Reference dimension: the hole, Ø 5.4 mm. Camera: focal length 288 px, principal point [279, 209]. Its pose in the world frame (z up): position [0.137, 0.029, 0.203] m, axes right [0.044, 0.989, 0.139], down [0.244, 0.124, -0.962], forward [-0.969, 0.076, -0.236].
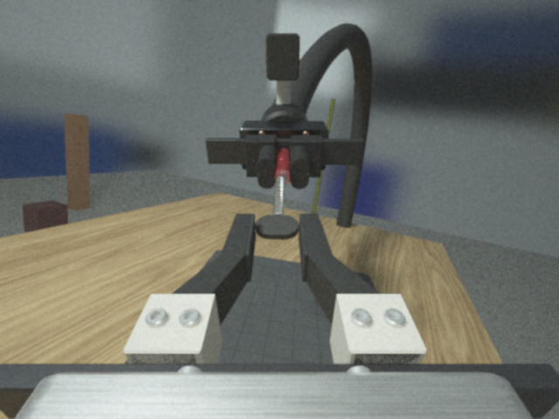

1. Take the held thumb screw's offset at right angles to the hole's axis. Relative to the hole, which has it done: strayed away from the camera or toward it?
toward

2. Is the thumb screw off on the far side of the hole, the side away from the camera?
No
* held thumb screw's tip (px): [280, 180]
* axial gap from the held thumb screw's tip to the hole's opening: 25.4 mm

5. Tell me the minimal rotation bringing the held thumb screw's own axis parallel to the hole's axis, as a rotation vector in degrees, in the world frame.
[0, -8, 0]

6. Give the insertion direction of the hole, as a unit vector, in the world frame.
[-0.96, 0.02, 0.28]

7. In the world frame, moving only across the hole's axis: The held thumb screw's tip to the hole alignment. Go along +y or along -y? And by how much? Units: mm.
+y, 2.6 mm
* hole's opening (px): [283, 179]
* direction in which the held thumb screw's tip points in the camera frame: [0.04, -0.61, 0.79]
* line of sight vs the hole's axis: 24°

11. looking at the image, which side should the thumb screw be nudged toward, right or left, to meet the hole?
right

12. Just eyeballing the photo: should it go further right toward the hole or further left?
It should go further right.
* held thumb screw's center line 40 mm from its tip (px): [276, 230]

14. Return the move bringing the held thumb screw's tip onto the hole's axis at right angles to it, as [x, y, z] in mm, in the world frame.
[-2.8, 2.6, -10.0]
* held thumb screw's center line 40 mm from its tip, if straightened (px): [279, 220]

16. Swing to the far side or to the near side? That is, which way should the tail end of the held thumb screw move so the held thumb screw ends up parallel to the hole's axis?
near side
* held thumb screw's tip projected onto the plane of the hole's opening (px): [281, 163]
